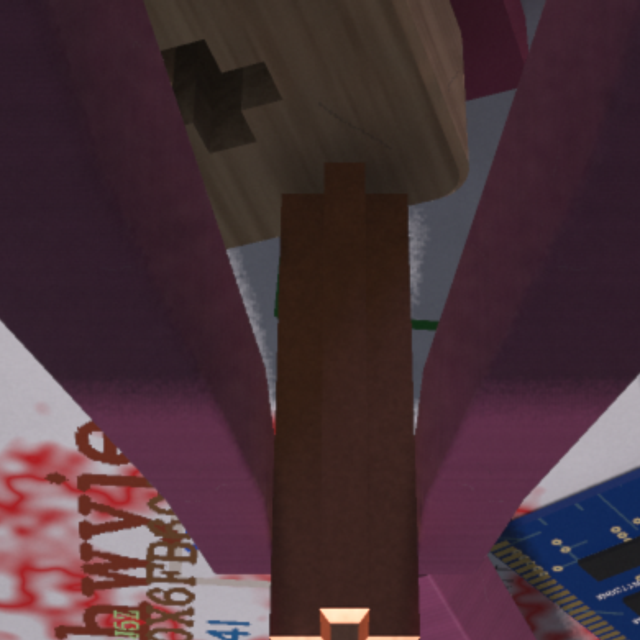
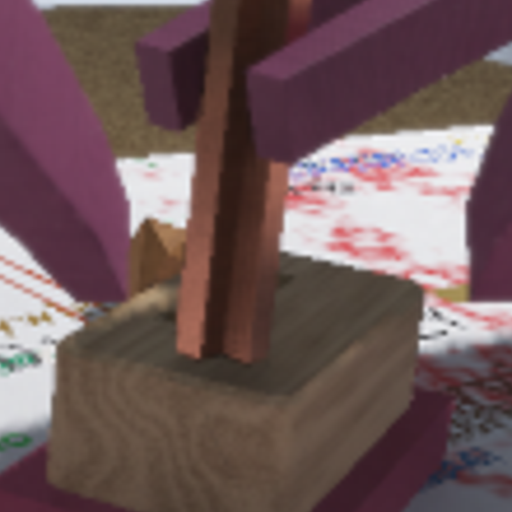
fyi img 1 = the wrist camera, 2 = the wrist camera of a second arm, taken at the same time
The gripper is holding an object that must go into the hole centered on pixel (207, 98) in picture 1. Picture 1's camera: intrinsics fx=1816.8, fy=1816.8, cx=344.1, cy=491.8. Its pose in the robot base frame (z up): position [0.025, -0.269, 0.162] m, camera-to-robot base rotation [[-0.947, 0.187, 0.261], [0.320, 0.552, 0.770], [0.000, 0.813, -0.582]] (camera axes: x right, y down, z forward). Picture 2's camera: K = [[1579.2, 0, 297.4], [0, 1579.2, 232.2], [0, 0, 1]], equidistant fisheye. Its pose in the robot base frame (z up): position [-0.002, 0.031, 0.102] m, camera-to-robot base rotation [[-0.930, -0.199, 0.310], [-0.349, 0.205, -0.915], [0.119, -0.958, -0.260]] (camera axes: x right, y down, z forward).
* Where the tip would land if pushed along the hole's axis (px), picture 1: (344, 185)
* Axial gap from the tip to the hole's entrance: 2 mm
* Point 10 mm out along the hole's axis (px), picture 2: (211, 254)
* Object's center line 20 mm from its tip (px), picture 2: (237, 200)
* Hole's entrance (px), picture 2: (203, 323)

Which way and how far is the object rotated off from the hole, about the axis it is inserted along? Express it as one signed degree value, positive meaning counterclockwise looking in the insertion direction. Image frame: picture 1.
-19°

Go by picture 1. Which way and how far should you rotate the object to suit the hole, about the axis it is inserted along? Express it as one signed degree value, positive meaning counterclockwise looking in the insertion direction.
+19°
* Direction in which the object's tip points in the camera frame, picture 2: [-0.12, 0.96, 0.26]
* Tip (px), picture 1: (344, 201)
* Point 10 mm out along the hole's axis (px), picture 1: (202, 173)

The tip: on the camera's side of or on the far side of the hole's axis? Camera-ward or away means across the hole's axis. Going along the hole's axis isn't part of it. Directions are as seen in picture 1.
Far side

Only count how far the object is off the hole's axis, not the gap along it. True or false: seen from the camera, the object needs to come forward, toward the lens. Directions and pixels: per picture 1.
True
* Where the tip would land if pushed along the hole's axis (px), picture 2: (218, 368)

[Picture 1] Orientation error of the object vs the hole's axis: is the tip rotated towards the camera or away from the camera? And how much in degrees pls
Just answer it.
0°
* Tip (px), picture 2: (220, 351)
